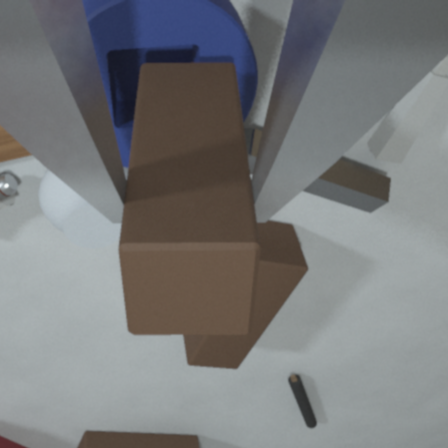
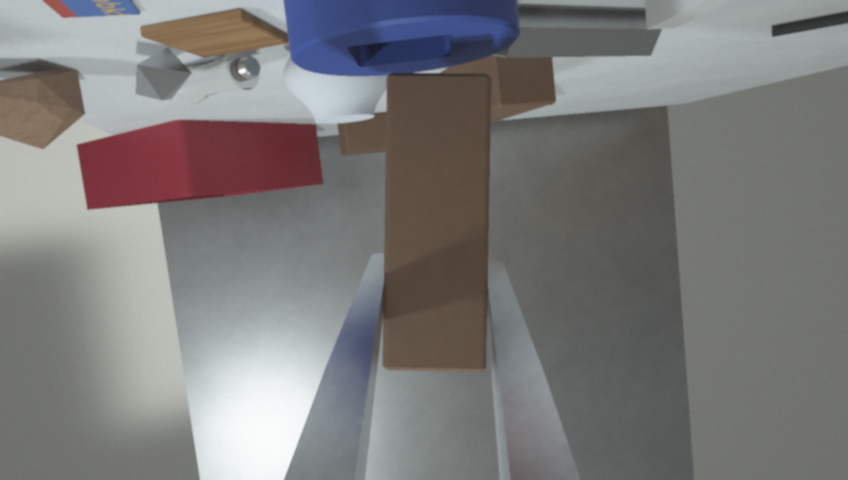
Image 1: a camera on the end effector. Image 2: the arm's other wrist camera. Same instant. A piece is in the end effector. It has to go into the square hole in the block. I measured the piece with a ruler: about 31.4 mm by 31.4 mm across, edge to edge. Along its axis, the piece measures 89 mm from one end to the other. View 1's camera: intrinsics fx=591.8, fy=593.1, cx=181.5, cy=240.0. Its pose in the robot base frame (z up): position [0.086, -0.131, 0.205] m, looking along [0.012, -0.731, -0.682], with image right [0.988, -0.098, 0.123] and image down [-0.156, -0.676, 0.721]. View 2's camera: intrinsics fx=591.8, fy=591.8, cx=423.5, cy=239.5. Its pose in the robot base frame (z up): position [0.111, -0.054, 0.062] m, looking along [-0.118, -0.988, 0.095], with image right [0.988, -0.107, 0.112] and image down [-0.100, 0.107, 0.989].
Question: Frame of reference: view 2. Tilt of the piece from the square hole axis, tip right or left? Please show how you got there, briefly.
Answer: Tip at (438, 84)
50 mm back along its center line: (436, 239)
If it were straight, that would be at (455, 238)
The difference has a component of 19.3 px left
At about 3.06 px/mm, that's 19.3 / 3.06 = 6.3 mm
Its back end leans asin(6.3 / 50) = 7° that way, so its tip points right
So: Right
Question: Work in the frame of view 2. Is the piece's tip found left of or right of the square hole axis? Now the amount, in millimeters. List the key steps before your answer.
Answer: Tip at (438, 84), square hole at (402, 52)
Gap along the axis ≈ 11.6 mm
Pushed straight in, it lands at (434, 48)
Its miss has a component of 32.7 px right
Scale that way ≈ 3.12 px/mm
Offset = 32.7 / 3.12 = 10.5 mm
So: 10.5 mm right
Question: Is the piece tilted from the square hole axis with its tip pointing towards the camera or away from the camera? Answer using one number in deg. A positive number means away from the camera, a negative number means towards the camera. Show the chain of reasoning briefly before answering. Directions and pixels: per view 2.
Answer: If it were straight, the piece would be seen about 81° from end-on
It's seen about 77° from end-on
Its back end leans 81 - 77 = 4° towards the camera, so its tip points away from the camera
So: 4
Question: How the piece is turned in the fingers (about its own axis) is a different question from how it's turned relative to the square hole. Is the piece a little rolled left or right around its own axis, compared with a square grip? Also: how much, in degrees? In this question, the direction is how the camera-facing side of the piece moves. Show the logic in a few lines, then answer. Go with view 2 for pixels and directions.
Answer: Across its tip, its midline runs from (394, 84) to (483, 85)
Square in the fingers, that would run from (394, 84) to (483, 85)
So it's rolled about 0°
So: 0°
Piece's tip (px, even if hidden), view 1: (188, 104)
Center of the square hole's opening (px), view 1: (155, 88)
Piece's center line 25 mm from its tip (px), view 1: (188, 144)
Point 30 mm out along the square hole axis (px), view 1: (163, 139)
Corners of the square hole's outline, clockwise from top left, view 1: (105, 50), (199, 43), (198, 122), (114, 128)
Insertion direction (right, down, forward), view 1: [-0.12, -0.72, 0.68]
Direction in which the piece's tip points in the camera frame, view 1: [0.00, -0.67, 0.74]
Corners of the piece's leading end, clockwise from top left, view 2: (390, 72), (487, 73), (480, 95), (397, 94)
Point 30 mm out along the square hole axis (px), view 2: (413, 145)
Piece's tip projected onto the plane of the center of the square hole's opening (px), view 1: (184, 85)
